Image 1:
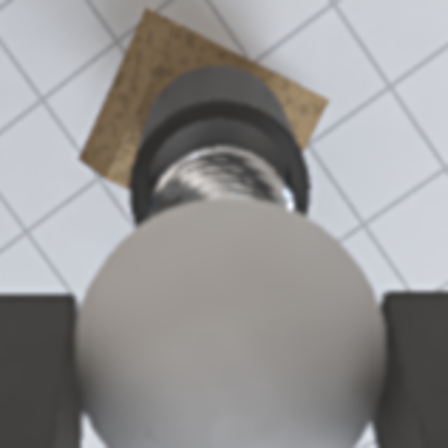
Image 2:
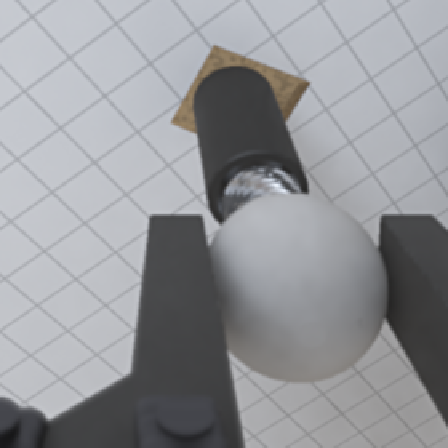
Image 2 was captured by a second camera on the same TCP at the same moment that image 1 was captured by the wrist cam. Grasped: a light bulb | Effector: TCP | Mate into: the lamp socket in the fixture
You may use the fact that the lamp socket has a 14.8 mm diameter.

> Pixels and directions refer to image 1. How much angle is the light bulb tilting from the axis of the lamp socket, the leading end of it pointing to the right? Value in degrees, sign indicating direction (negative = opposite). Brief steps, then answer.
Leading end at [221, 210]
30 mm back along its center line: [229, 357]
If it were straight, that would be at [225, 285]
The difference has a component of 5.1 px to the right
At about 12.8 px/mm, that's 5.1 / 12.8 = 0.4 mm
Its back end leans asin(0.4 / 30) = 1° that way, so its leading end points to the left
Answer: -1

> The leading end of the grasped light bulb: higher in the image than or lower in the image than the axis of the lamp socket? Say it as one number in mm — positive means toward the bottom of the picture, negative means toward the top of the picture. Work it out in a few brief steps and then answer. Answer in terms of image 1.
Leading end at [221, 210], lamp socket at [219, 193]
Gap along the axis ≈ 3.5 mm
Pushed straight in, it lands at [220, 204]
Its miss has a component of 10.6 px toward the bottom of the picture
Scale that way ≈ 9.88 px/mm
Offset = 10.6 / 9.88 = 1.1 mm
Answer: 1.1

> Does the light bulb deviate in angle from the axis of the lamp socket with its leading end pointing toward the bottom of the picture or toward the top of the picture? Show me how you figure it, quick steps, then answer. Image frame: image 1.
Leading end at [221, 210]
30 mm back along its center line: [229, 357]
If it were straight, that would be at [225, 285]
The difference has a component of 73.4 px toward the bottom of the picture
At about 12.27 px/mm, that's 73.4 / 12.27 = 6.0 mm
Its back end leans asin(6.0 / 30) = 12° that way, so its leading end points toward the top of the picture
Answer: up

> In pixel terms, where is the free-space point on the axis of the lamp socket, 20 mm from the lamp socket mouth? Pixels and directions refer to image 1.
[222, 235]

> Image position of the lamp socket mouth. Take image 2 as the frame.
[258, 195]

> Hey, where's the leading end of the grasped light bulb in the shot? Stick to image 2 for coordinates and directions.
[260, 201]

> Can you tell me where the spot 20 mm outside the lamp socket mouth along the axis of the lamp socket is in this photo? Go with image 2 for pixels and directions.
[277, 267]

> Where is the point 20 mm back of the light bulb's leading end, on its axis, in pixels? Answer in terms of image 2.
[280, 253]

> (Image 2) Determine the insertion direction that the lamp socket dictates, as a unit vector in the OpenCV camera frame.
[-0.01, -0.40, 0.92]

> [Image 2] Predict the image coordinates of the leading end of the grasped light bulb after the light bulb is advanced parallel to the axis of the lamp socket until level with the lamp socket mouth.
[257, 190]

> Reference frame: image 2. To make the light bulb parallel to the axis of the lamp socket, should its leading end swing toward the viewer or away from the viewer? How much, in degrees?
11° toward

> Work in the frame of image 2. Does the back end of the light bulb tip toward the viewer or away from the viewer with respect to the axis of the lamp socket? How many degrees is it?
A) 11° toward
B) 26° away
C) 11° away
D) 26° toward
A
